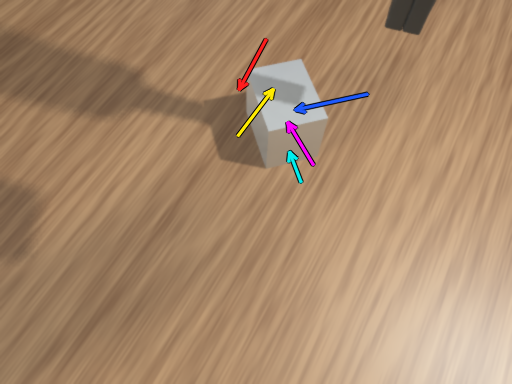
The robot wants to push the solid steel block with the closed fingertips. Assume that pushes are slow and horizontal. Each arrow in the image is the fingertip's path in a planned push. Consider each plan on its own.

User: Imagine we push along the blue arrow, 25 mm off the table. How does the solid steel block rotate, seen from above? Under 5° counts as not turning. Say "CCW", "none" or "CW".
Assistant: none

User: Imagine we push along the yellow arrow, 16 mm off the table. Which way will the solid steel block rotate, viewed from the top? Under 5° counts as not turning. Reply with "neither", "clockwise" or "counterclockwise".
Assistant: clockwise
